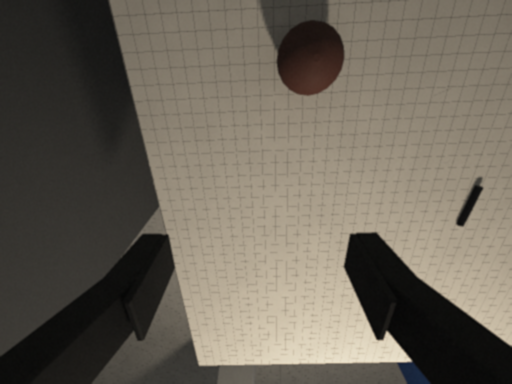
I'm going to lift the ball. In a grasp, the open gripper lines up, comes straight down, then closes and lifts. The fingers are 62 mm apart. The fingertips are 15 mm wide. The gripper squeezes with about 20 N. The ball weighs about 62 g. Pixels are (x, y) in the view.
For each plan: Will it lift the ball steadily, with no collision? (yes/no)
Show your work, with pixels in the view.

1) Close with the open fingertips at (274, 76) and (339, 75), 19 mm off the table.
Way in: clear.
The fingers overlap it by 39 mm from their tips.
Width at the pads: 56 mm
Once gripped, the pads press on it about 10° from head-on.
Weight: about 62 g
Center of mass: (309, 60), 13 mm horizontally from the middle of where it's gripped
The pads can hold that.
Answer: yes
